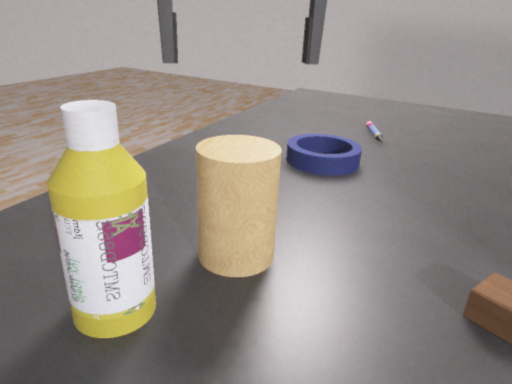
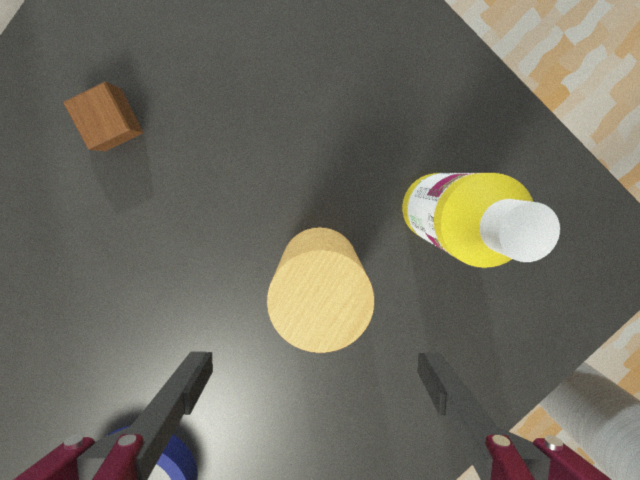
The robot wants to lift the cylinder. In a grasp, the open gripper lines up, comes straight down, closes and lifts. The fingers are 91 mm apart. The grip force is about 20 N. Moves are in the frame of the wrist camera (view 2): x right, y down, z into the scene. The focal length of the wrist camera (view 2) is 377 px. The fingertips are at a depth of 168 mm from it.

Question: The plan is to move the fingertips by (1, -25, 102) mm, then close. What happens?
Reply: It's held firmly, and lifts cleanly.
